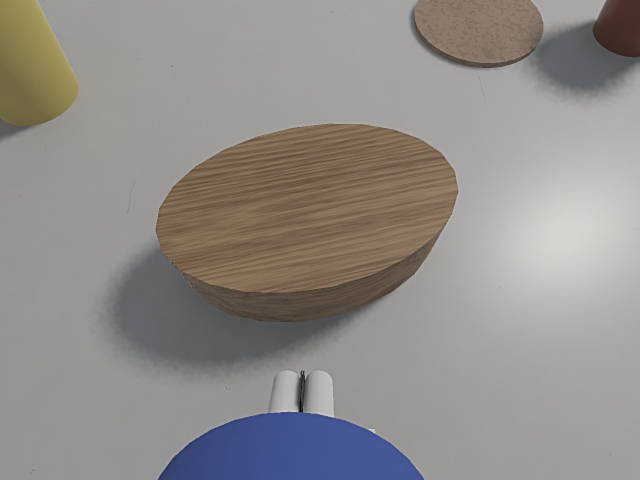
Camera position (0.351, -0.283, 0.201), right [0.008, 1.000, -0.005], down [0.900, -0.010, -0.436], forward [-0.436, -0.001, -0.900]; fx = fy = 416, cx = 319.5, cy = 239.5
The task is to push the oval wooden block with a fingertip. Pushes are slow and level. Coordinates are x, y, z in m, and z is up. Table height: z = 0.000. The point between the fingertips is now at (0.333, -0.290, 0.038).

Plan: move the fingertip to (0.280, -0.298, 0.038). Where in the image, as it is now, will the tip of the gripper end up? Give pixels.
(285, 256)

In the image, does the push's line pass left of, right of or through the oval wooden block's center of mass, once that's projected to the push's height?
Left of it

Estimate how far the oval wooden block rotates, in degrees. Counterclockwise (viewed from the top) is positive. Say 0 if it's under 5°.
-10

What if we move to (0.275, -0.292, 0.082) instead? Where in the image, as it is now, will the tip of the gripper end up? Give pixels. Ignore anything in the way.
(292, 192)

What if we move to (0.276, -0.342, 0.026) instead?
(192, 260)

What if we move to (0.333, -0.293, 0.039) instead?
(295, 389)

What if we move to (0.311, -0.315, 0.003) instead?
(251, 348)

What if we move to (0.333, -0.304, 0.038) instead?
(265, 390)
